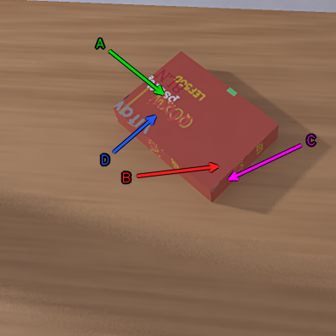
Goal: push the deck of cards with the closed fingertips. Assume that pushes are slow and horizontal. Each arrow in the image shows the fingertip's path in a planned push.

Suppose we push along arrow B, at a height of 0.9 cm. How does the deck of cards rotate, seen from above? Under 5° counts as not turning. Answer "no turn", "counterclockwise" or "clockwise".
counterclockwise
